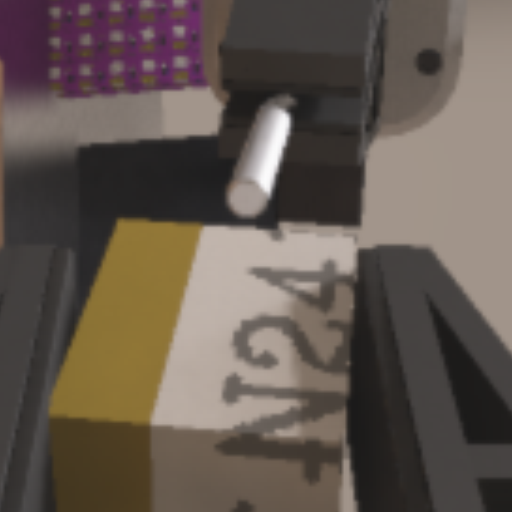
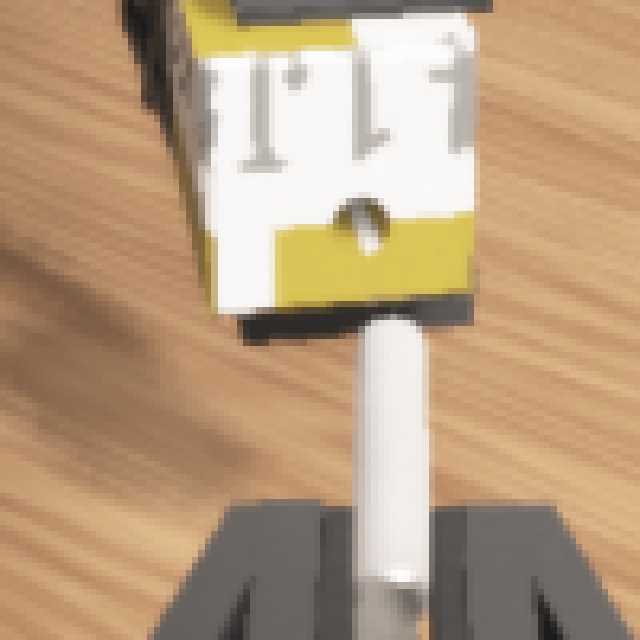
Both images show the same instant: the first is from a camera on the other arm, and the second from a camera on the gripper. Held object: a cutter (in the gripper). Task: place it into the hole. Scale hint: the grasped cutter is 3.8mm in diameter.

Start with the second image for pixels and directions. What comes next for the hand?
Swing the cutter's back end 10° right and 4° to the far side, pivoting on its leading end. Shift the cutter 1 mm right and 2 mm to the far side. Then slide it straight in.
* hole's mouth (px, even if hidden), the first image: (200, 302)
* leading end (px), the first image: (246, 199)
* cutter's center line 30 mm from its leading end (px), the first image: (277, 109)
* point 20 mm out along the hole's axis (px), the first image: (231, 175)
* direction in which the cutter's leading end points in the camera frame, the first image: [-0.14, 0.32, -0.94]
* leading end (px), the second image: (390, 345)
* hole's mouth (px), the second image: (360, 225)
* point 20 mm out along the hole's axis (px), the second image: (421, 381)
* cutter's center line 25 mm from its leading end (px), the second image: (389, 609)
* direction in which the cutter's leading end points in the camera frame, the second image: [0.01, -0.49, 0.87]
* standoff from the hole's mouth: 18 mm
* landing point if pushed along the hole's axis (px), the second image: (338, 204)
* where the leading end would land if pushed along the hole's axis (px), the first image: (220, 319)
